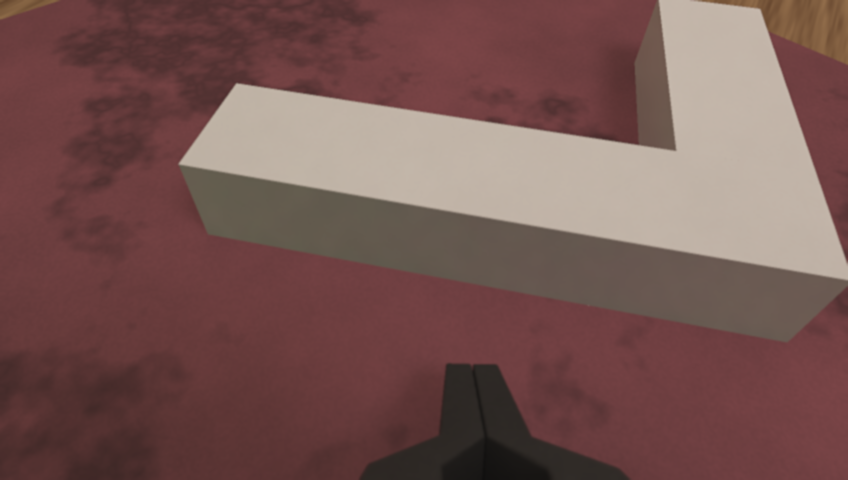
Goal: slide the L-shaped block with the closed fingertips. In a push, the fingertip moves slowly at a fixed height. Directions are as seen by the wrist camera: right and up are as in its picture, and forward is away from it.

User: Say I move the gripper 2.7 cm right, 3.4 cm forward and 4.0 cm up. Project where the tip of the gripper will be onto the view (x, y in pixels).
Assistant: (571, 192)

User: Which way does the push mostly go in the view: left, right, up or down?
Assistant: up

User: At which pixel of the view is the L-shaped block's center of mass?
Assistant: (578, 166)

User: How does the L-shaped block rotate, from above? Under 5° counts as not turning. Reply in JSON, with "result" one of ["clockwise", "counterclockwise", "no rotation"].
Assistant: {"result": "no rotation"}

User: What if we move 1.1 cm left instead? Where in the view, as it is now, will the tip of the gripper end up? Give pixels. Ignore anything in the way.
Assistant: (408, 398)
